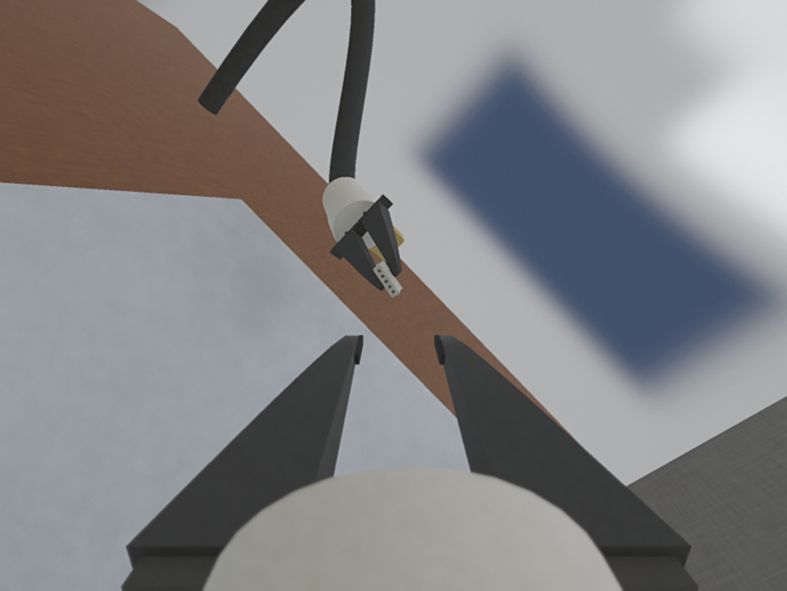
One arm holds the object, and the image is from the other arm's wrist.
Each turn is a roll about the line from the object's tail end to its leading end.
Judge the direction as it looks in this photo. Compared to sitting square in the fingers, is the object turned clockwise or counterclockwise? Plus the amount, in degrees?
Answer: Clockwise, 11 degrees
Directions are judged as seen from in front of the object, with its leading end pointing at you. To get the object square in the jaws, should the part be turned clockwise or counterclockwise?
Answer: Counterclockwise
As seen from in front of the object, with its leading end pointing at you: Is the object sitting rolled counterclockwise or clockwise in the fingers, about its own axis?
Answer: Clockwise
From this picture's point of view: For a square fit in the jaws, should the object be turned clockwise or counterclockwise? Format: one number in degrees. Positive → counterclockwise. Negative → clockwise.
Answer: 11
